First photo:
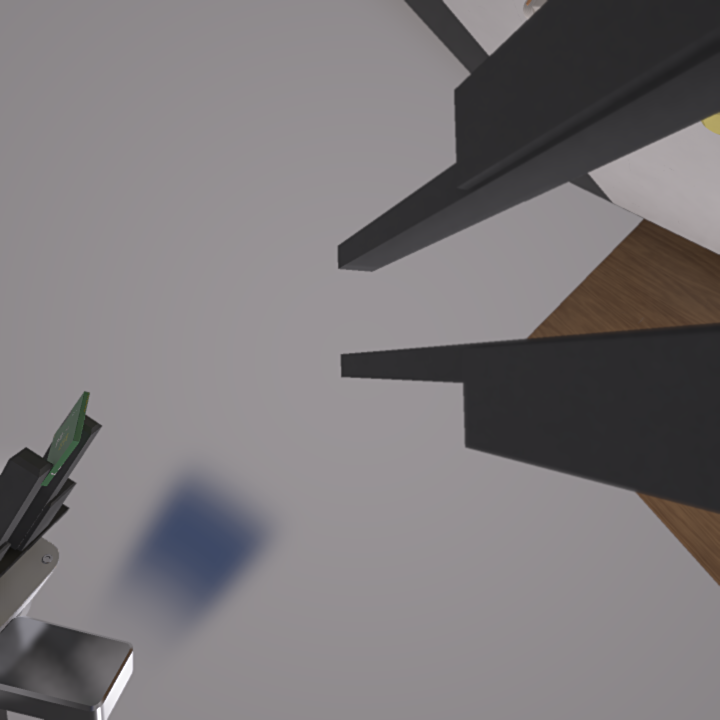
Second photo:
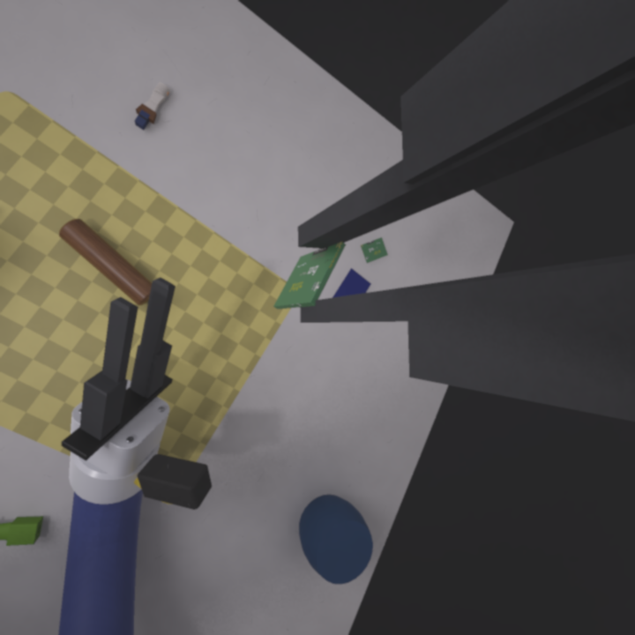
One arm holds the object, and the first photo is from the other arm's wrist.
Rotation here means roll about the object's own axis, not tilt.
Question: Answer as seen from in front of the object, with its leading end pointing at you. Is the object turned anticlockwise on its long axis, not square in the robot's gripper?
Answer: Yes
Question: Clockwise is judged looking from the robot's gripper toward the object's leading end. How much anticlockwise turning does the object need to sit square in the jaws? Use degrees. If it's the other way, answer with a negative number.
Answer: 31
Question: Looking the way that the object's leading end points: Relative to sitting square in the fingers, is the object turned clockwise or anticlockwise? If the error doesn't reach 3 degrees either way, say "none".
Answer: Clockwise
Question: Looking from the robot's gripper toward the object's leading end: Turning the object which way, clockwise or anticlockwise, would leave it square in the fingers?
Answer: Anticlockwise
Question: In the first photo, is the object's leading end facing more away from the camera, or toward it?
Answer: Toward
